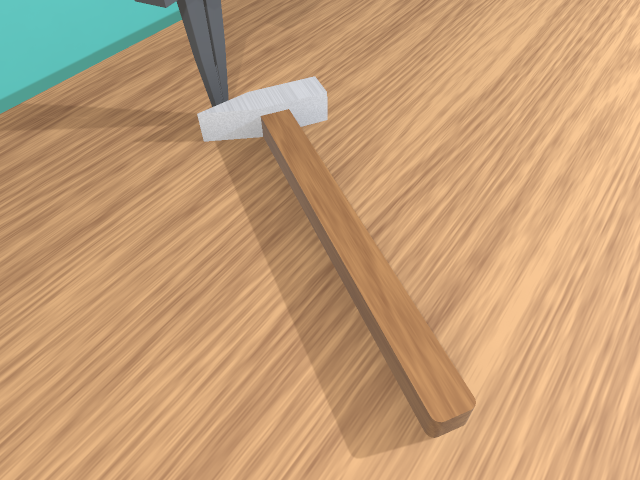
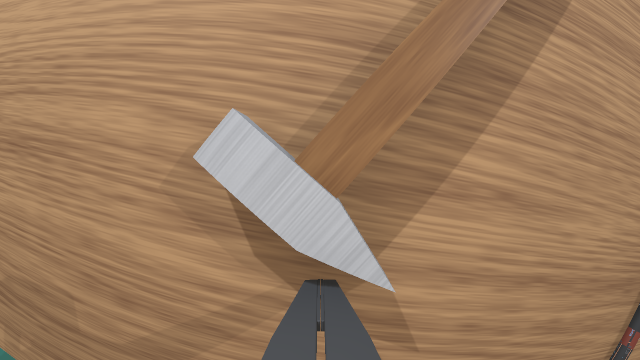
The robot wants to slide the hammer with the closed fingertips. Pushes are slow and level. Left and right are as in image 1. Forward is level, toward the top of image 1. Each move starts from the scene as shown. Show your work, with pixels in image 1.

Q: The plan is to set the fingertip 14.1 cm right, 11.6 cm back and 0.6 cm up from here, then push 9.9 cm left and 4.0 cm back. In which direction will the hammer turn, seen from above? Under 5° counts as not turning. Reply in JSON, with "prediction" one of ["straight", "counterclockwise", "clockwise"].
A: Center of mass: (282, 124)
Path: (421, 206) to (257, 259)
Looking along the push, its line passes 11.9 cm left of the center of mass.
Pushing on the left turns it clockwise.
Answer: {"prediction": "clockwise"}

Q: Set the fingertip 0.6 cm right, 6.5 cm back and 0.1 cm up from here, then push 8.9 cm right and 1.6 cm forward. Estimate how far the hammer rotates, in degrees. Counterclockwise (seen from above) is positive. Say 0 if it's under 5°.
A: Center of mass: (282, 124)
Path: (219, 163) to (345, 146)
Looking along the push, its line passes 3.1 cm right of the center of mass.
Pushing on the right turns it counterclockwise.
Answer: 45

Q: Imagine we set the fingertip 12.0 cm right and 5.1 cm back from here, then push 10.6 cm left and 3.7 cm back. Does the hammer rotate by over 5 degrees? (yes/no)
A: Center of mass: (282, 124)
Path: (379, 149) to (225, 186)
Looking along the push, its line passes 4.8 cm left of the center of mass.
Pushing on the left turns it clockwise.
Answer: yes
